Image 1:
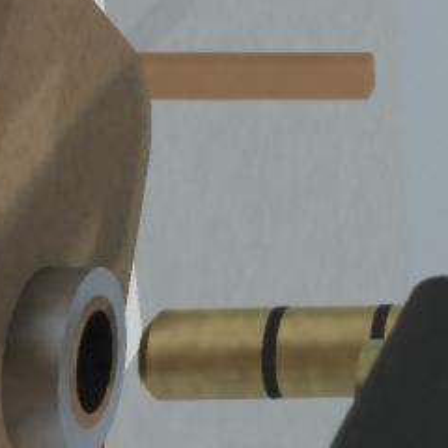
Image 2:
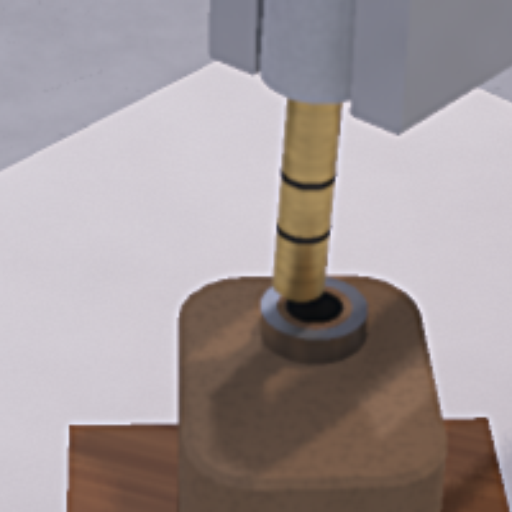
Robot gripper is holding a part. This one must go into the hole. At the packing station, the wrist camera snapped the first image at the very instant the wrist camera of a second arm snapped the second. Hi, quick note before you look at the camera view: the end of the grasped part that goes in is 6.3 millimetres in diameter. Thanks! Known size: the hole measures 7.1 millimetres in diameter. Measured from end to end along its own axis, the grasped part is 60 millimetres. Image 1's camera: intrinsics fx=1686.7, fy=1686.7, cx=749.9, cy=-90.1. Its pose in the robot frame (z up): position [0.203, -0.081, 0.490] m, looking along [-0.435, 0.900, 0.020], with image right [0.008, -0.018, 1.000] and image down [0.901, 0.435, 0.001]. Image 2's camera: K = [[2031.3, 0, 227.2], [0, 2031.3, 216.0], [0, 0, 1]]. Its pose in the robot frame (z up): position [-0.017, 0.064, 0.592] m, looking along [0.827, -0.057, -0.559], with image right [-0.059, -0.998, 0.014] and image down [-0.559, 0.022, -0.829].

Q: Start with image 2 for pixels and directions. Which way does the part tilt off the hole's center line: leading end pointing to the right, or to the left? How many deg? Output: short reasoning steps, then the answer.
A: Leading end at (297, 291)
30 mm back along its center line: (317, 74)
If it were straight, that would be at (306, 73)
The difference has a component of 10.2 px to the right
At about 8.99 px/mm, that's 10.2 / 8.99 = 1.1 mm
Its rear end leans asin(1.1 / 30) = 2° that way, so its leading end points to the left
Final answer: 2° left
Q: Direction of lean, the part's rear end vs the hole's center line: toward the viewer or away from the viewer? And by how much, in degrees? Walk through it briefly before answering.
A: If it were straight, the part would be seen about 54° from end-on
It's seen about 54° from end-on
Its rear end leans 54 - 54 = 0°
Final answer: 0°
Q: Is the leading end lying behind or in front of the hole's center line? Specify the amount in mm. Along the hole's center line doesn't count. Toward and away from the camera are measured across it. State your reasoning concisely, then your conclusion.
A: Image 2: leading end at (297, 291), hole at (314, 306)
Image 1: leading end at (149, 354), hole at (94, 361)
Let g be the gap along the axis, d the offset away from image 2's camera, and s the offset to the right in image 2
s ≈ -2.1 mm
In image 2 it looks 1.8 mm out along the axis: 0.8 g + 0.59 d = 1.8
In image 1 it looks -0.4 mm across the axis (down is positive): 0.95 d - 0.3 s = -0.4
Solving: g = 3.0 mm, d = -1.1 mm
Final answer: 1.1 mm in front
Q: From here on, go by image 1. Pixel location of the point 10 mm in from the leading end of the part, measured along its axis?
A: (288, 352)
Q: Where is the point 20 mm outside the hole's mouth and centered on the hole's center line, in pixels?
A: (380, 360)
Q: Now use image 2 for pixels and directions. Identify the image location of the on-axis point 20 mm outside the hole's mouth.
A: (320, 167)
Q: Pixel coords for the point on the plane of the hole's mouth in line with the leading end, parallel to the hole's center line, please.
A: (297, 311)
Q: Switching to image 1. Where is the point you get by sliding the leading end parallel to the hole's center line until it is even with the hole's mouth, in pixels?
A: (106, 355)
